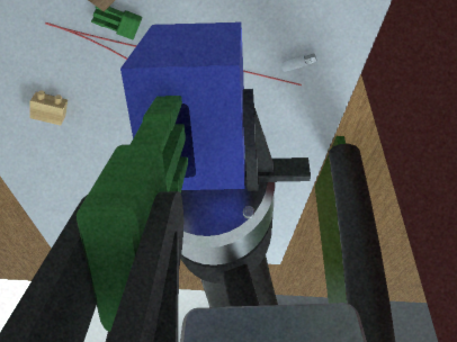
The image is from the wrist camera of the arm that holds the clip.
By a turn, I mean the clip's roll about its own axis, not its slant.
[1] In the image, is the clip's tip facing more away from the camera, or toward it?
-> away
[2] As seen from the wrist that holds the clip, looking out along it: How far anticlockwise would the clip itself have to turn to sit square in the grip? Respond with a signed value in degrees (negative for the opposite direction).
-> 0
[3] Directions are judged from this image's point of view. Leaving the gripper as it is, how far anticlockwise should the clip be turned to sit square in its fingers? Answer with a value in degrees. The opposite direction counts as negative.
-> 0
